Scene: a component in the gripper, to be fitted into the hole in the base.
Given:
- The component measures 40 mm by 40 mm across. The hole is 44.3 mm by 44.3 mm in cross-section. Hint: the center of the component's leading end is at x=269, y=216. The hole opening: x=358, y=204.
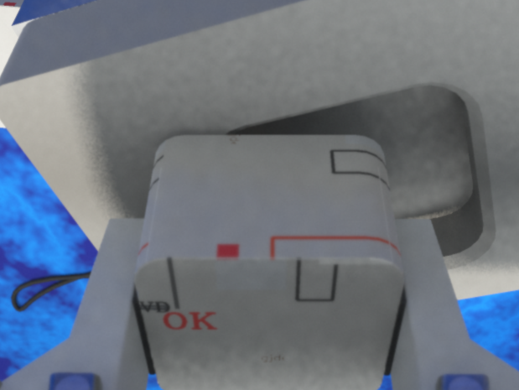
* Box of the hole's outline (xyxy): [206, 82, 488, 293]
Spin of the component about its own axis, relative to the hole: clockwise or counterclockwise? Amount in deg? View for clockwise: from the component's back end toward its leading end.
Clockwise, 17°
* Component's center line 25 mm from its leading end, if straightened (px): x=267, y=324
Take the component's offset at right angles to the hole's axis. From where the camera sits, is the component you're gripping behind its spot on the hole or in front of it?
Behind
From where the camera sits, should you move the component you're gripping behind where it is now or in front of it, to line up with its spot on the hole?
In front
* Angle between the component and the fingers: 1°
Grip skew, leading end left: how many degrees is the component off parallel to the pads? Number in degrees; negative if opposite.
0
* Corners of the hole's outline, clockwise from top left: x=206, y=144, x=465, y=82, x=488, y=256, x=280, y=293
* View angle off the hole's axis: 45°
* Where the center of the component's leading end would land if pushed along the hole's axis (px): x=269, y=211
